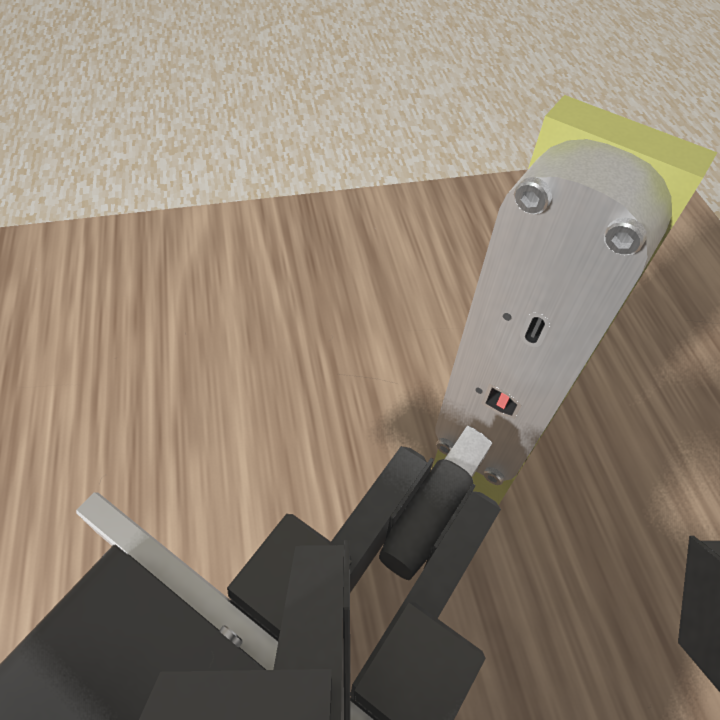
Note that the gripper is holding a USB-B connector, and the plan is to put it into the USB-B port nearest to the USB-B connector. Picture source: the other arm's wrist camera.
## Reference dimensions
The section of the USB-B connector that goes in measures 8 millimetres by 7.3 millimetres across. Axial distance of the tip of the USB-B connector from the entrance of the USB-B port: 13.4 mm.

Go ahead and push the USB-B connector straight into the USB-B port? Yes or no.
Yes. It's lined up and straight, so push it straight in.
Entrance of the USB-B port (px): (501, 402)
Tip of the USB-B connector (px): (477, 439)
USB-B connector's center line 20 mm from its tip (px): (437, 500)
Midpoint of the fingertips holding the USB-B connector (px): (446, 486)
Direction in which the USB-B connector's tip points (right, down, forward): [0.57, -0.66, 0.48]
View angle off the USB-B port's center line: 56 degrees
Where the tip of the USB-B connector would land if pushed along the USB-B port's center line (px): (501, 402)
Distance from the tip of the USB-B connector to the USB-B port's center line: 0.0 mm
